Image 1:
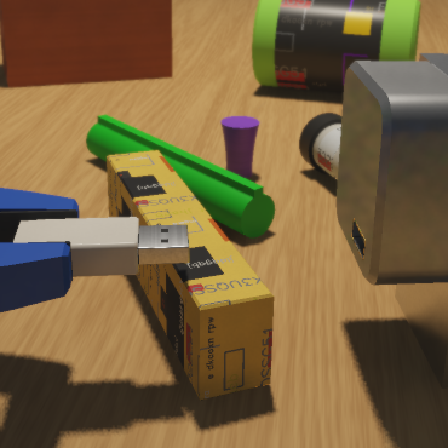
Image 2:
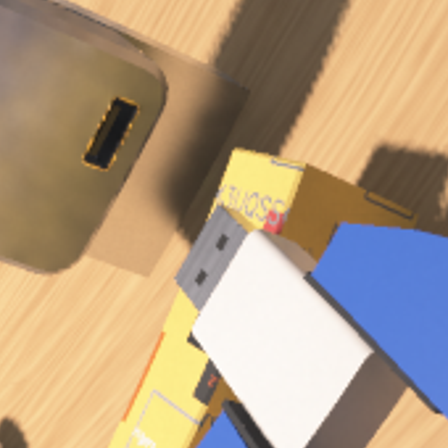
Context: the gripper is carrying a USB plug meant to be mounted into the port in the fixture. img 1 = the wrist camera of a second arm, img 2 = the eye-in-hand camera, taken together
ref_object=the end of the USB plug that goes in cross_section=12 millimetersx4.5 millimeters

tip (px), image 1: [188, 243]
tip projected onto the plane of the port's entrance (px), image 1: [358, 238]
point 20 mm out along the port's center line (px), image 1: [279, 240]
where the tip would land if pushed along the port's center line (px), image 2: [110, 133]
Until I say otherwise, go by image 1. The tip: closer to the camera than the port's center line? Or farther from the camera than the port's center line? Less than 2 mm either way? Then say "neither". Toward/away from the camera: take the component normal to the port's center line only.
neither
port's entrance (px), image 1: [358, 238]
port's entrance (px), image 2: [110, 134]
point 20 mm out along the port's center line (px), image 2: [150, 180]
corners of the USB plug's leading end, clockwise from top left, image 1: [187, 223], [189, 246], [189, 263], [187, 240]
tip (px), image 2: [207, 245]
